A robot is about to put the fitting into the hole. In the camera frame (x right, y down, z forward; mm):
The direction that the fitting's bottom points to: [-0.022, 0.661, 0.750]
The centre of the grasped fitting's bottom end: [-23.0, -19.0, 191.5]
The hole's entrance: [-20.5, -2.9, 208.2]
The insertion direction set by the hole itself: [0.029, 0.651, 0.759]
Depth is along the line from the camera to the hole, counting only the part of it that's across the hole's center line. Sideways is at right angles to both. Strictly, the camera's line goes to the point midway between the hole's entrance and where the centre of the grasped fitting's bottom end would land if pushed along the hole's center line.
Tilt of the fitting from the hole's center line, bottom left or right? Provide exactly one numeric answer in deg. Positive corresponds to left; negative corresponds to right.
3
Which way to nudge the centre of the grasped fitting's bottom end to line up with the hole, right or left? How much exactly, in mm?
1.5 mm right
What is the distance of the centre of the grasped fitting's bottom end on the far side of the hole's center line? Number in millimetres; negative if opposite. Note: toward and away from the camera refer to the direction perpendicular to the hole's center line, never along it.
1.6
